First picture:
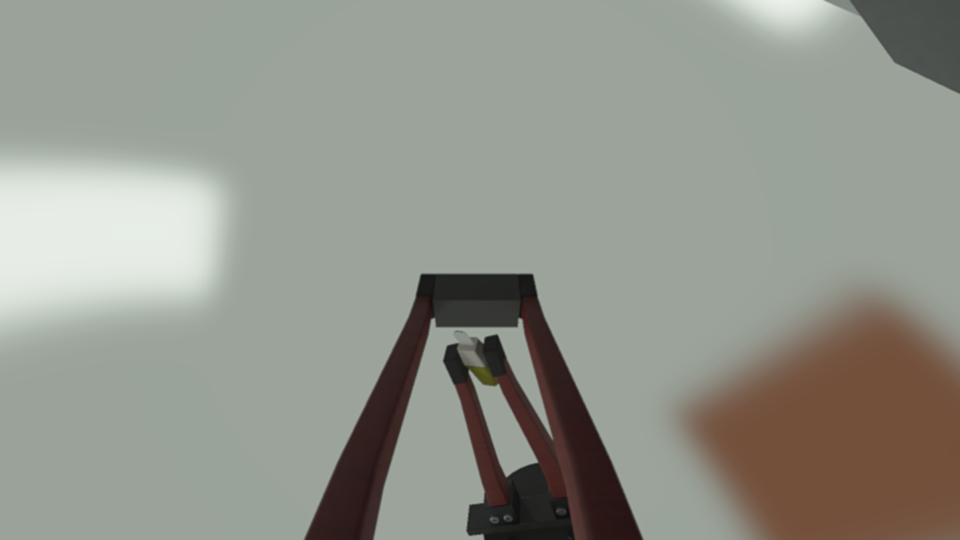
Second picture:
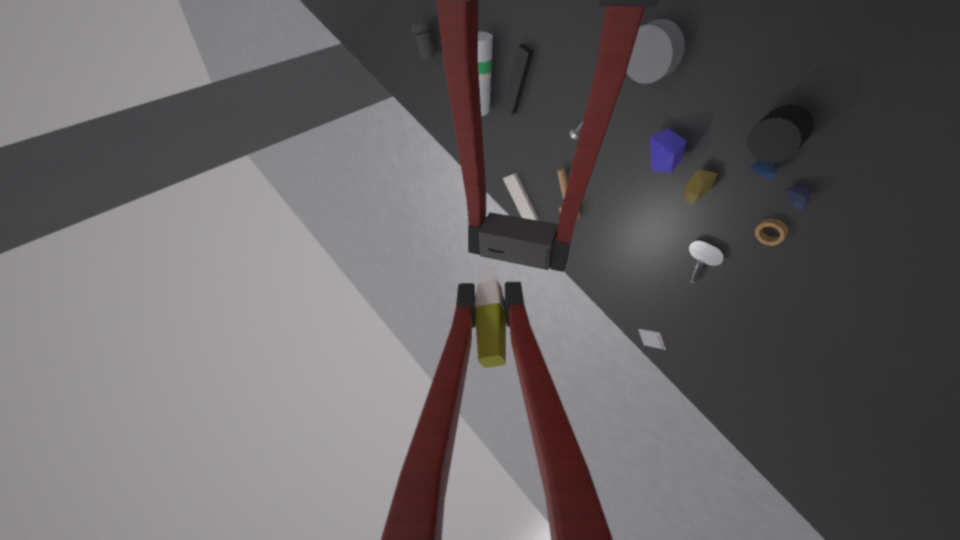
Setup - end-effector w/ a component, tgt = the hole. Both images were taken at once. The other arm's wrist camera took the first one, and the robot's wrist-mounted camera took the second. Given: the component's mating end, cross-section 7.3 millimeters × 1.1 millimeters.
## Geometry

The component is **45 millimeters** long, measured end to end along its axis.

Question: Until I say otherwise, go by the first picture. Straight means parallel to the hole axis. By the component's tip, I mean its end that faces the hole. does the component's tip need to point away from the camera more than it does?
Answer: yes

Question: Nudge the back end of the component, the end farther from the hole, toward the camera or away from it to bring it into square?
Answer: Toward the camera

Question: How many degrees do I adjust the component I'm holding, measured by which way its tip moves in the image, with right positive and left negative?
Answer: 20°

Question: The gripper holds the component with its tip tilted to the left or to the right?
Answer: The tip is tilted to the left.

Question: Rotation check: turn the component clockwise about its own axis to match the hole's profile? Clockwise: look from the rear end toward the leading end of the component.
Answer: yes

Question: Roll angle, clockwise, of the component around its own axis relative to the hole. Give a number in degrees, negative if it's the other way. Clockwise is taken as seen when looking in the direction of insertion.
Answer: -17
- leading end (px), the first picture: (459,331)
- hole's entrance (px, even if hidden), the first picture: (458,314)
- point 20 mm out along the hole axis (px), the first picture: (459,344)
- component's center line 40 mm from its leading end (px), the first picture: (488,373)
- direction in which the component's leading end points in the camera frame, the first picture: [-0.33, -0.63, -0.70]
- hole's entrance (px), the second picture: (496,251)
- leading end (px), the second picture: (489,266)
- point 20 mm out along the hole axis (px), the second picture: (482,282)
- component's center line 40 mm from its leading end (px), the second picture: (491,349)
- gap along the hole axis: 1.03 cm
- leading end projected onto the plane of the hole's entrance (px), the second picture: (496,251)
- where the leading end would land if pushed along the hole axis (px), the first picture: (458,315)
